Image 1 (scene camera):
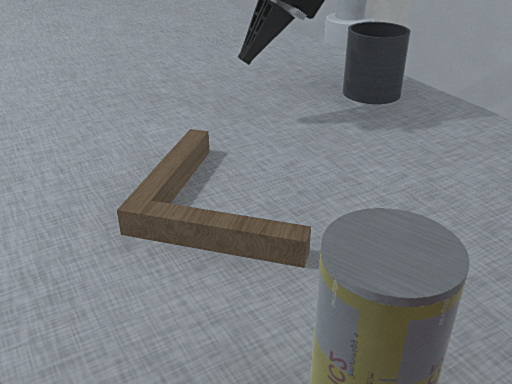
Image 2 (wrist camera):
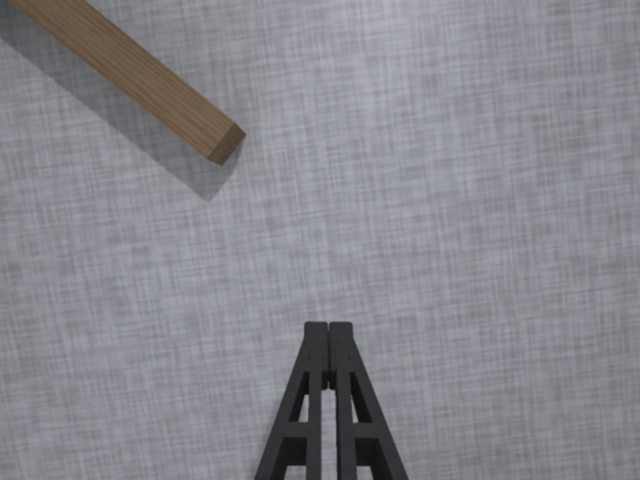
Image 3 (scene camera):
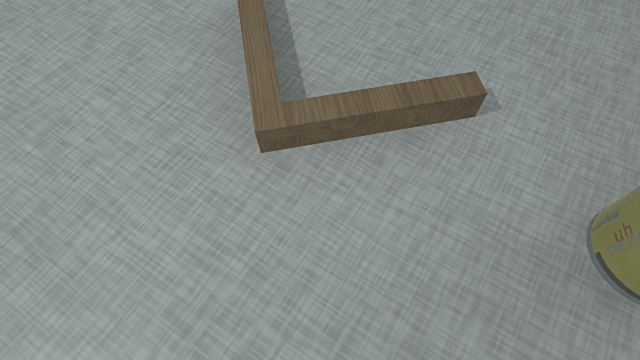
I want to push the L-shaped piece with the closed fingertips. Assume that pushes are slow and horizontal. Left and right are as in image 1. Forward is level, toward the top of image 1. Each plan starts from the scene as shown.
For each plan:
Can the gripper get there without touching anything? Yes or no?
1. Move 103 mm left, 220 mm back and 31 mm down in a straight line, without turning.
Yes
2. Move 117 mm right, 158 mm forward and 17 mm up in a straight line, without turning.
Yes
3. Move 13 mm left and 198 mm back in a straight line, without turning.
Yes
